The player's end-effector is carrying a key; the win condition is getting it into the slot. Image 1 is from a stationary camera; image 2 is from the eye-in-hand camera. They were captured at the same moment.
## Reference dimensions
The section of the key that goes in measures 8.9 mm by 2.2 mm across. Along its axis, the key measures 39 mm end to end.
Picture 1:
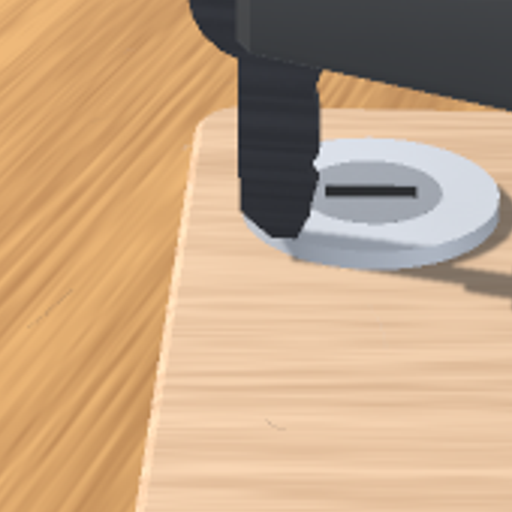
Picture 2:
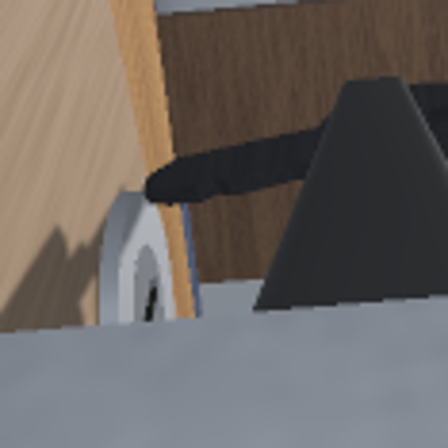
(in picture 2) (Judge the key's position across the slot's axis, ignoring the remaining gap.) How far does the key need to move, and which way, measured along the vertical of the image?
13 mm toward the bottom
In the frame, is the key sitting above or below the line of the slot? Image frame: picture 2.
Above
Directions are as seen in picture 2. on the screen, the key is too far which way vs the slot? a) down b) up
b
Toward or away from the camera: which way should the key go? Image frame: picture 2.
Toward the camera
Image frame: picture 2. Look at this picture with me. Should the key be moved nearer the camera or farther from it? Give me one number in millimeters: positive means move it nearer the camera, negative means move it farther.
+1 mm
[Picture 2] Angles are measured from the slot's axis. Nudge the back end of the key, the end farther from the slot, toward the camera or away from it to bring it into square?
Away from it
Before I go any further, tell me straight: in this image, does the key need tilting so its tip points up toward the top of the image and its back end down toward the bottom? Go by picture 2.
Yes
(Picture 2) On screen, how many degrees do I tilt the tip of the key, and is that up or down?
7°, up
